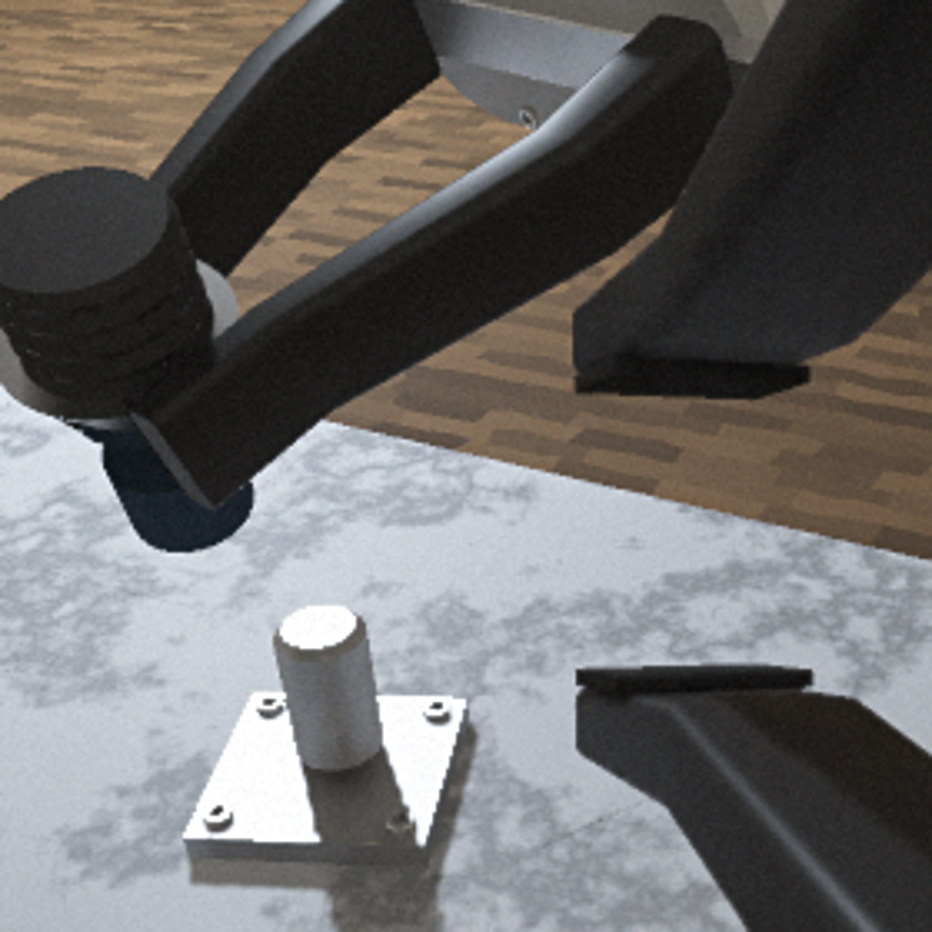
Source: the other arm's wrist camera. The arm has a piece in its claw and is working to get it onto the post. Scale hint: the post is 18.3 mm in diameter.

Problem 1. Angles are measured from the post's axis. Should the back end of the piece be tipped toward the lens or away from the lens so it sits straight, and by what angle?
Away from the lens, 18°
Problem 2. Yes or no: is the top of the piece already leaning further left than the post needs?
yes
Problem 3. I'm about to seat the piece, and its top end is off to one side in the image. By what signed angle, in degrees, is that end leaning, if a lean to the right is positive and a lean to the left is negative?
-6°
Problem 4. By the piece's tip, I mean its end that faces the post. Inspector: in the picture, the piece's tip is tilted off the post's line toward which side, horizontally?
Right
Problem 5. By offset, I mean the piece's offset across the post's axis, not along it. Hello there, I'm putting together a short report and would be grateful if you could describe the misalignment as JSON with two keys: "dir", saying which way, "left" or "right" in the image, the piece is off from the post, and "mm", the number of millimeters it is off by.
{"dir": "left", "mm": 17.8}
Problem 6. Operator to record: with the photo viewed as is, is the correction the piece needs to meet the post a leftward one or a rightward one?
Rightward
